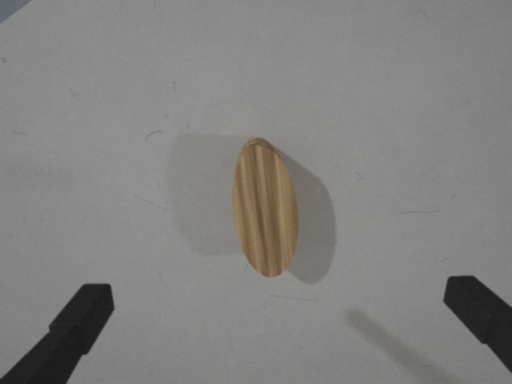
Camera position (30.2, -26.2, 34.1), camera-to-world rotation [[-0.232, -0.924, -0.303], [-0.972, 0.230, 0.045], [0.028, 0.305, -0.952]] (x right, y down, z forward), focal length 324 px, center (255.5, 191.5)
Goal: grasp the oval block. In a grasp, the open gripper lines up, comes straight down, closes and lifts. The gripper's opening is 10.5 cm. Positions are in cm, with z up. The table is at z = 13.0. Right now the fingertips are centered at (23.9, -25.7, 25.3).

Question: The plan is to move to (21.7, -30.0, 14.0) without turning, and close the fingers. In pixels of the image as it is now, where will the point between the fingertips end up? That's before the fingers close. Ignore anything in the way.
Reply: (333, 203)

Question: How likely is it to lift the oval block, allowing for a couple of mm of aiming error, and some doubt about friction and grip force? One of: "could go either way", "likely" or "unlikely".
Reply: unlikely

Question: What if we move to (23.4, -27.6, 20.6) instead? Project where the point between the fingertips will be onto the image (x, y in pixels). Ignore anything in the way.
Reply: (312, 231)

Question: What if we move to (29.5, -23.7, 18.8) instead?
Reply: (197, 116)

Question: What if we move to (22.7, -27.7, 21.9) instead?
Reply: (324, 258)
